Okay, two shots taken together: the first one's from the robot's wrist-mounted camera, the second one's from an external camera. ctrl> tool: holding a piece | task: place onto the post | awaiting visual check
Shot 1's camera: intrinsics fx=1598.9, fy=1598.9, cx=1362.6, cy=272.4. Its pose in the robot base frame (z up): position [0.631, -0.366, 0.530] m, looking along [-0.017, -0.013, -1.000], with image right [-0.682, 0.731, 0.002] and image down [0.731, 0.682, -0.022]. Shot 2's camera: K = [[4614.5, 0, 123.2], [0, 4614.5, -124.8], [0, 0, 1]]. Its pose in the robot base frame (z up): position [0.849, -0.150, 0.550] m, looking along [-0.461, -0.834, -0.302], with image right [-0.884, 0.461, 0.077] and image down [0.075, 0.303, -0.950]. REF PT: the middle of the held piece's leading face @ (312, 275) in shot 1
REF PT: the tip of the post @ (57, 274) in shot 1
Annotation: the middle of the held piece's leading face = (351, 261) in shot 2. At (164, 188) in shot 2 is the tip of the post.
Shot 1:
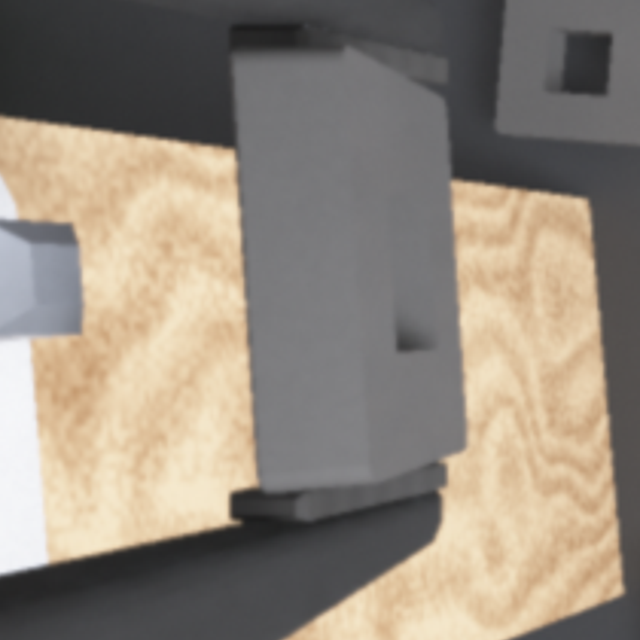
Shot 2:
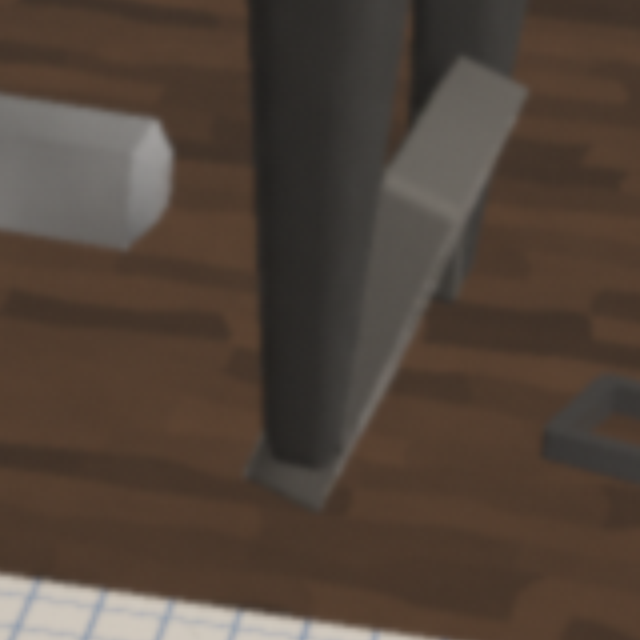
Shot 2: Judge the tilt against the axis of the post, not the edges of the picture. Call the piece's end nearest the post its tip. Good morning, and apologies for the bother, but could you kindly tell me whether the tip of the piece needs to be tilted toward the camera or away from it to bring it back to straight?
Away
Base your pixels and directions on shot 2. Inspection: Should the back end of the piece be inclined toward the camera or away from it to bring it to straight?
The back end should be inclined 6° toward the camera.
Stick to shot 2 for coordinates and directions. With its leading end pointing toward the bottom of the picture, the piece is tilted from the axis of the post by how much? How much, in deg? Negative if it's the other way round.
-17
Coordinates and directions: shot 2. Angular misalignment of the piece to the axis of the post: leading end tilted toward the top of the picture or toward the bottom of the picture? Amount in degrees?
17° up
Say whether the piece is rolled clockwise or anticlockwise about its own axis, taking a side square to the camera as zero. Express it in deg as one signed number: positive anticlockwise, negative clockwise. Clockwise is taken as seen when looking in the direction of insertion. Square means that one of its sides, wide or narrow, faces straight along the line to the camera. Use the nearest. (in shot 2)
25
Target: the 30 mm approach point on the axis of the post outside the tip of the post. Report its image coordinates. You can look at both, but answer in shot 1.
(509, 230)
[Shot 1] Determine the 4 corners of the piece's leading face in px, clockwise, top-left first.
(225, 44), (356, 101), (379, 457), (255, 495)
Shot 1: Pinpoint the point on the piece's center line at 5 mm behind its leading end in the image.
(395, 270)
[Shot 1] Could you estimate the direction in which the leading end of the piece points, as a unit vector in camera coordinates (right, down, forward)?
[-0.95, 0.06, -0.31]
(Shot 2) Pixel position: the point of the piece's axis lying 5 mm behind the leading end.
(411, 291)
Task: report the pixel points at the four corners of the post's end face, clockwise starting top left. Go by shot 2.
(172, 153), (168, 203), (155, 222), (160, 172)
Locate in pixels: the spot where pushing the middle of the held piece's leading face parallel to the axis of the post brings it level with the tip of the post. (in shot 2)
(156, 229)
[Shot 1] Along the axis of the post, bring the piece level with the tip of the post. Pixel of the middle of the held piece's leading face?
(92, 296)
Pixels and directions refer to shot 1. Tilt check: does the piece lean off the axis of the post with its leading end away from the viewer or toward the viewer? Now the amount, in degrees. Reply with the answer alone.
18° toward
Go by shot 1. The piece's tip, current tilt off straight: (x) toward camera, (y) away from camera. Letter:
x
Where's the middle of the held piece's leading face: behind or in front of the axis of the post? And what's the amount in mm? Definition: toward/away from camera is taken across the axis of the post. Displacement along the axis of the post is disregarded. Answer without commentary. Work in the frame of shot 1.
3 mm behind
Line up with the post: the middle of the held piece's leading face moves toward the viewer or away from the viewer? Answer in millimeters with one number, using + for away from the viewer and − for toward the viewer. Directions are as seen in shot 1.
-3
